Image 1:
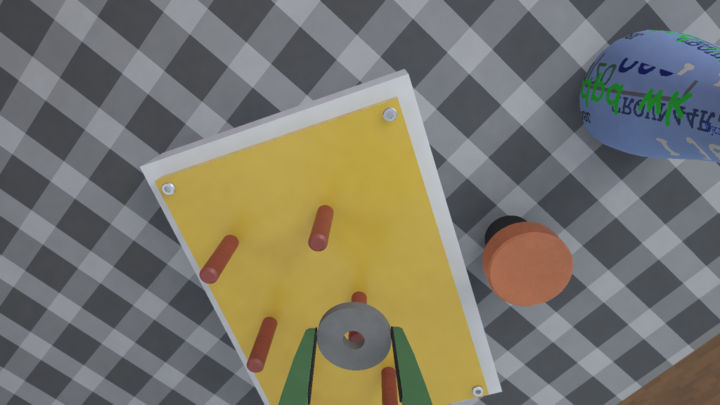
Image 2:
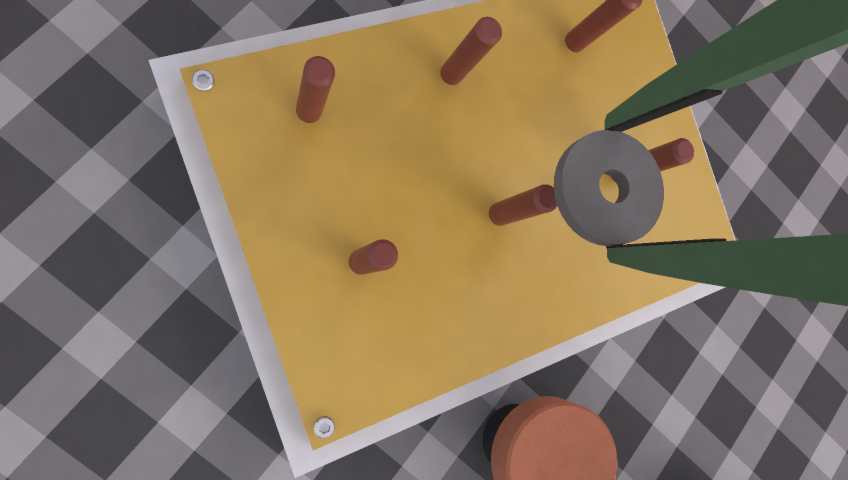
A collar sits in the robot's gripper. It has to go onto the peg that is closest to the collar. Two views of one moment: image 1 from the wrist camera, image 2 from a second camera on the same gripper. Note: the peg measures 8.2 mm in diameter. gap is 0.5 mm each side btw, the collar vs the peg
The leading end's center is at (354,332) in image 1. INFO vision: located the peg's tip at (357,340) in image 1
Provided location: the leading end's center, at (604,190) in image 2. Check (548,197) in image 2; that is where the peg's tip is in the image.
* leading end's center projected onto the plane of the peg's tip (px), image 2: (583,196)
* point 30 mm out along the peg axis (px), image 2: (609,176)
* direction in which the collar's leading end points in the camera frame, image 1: [0.07, -0.35, 0.93]

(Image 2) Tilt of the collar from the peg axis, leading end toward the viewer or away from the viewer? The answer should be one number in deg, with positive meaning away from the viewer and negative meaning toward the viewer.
-1

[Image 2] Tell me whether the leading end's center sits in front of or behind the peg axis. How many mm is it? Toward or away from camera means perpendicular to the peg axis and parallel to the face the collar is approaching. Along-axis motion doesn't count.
behind, 11 mm

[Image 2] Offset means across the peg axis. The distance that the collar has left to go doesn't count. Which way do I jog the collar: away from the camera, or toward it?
toward
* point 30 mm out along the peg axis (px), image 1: (354,388)
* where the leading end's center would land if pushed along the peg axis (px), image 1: (355,318)

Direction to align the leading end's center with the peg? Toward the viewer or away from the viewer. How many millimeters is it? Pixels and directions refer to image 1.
away, 12 mm

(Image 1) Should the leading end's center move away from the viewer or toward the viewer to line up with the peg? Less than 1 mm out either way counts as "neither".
away
